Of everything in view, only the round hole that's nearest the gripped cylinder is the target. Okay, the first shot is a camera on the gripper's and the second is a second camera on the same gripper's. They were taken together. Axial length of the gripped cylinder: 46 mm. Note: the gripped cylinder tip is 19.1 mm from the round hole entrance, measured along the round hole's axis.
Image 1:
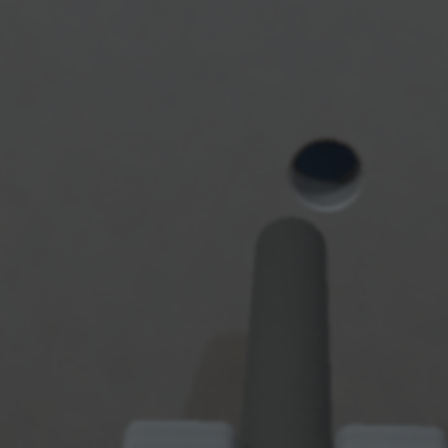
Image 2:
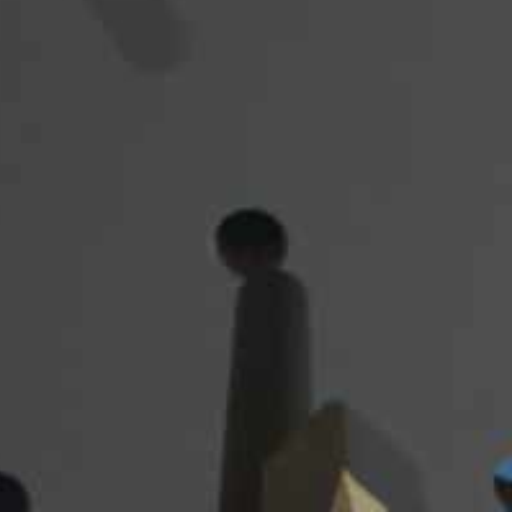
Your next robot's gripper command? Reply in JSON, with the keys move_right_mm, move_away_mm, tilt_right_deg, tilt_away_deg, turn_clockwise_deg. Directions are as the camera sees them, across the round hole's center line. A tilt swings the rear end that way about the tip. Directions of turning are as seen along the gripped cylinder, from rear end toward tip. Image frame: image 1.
{"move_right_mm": 3.7, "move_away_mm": 0.5, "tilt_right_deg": 0, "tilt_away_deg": 0, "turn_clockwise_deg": 0}
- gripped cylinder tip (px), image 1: (290, 250)
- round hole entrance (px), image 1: (326, 174)
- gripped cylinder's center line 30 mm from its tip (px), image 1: (286, 435)
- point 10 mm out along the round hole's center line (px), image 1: (327, 214)
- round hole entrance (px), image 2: (248, 243)
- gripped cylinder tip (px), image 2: (272, 303)
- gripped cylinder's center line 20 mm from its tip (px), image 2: (269, 418)
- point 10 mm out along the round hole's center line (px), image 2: (245, 285)
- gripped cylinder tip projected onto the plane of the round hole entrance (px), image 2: (274, 222)
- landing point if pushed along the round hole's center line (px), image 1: (292, 170)
